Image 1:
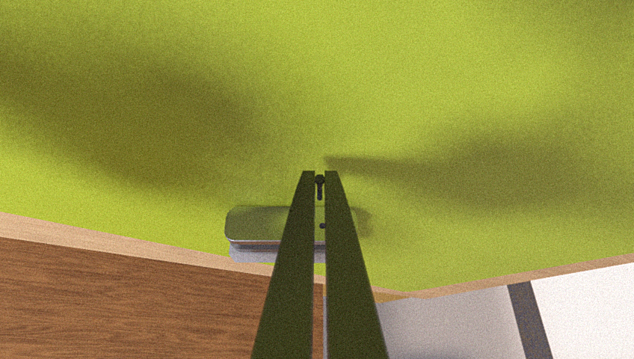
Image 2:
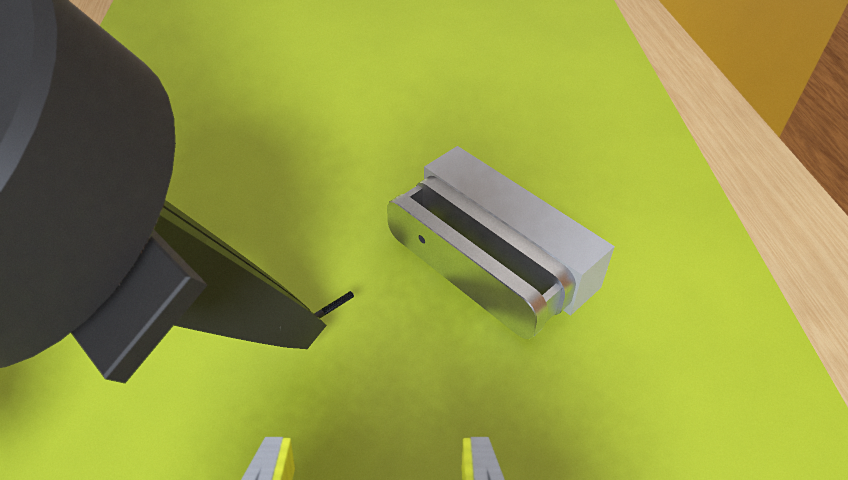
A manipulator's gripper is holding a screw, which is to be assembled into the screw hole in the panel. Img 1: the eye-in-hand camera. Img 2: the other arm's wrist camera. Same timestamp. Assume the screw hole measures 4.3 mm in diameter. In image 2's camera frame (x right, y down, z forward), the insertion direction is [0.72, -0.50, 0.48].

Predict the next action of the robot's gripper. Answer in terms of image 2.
Swing the screw's tail end 3 deg down in the image and 6 deg farther from the camera, pivoting on its tip. Move the screw 2 mm up in the image and 1 mm farther from the camera. Then push it straight in.
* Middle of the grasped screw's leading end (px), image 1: (319,198)
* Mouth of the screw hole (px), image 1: (322,225)
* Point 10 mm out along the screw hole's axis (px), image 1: (322,219)
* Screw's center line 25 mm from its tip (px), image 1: (319,180)
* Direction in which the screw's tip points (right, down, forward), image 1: [0.00, 0.38, 0.93]
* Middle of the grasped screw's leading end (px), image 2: (351,294)
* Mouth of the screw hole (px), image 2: (421,239)
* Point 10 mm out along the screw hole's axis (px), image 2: (404,251)
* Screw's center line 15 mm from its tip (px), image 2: (321,313)
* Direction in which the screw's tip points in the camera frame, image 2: [0.70, -0.43, 0.56]
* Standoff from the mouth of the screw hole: 41 mm
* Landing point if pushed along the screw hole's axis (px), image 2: (425,242)
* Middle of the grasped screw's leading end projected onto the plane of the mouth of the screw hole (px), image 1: (318,225)
